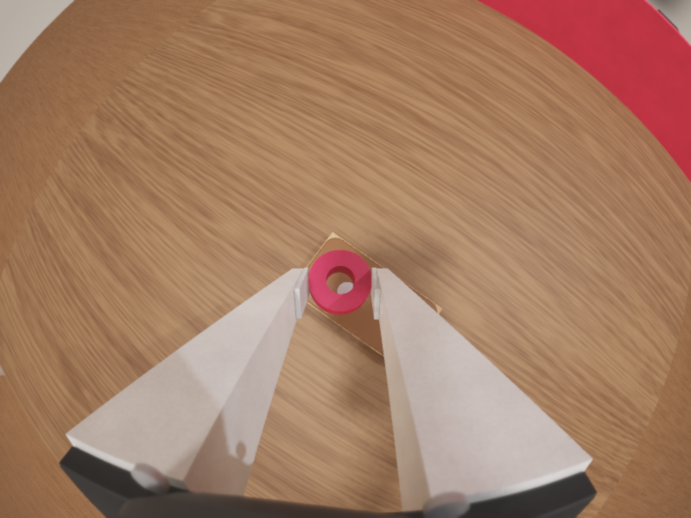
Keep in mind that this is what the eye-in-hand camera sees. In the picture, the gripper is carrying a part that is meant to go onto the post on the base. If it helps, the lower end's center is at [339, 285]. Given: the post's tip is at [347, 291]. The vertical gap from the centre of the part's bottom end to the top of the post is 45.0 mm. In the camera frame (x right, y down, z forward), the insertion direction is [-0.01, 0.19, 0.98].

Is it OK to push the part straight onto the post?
No. Swing the part's tail end 4° to the left and 8° toward the bottom of the picture, pivoting on its lower end. Shift the part 0.004 m to the right and 0.001 m toward the top of the picture. Then slide it straight on.
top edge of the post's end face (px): [347, 282]
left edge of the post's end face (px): [337, 291]
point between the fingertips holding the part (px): [340, 280]
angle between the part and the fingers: 36°
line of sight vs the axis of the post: 5°
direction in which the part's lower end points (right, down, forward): [-0.09, 0.33, 0.94]
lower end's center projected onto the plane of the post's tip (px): [340, 292]
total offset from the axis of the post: 0.004 m
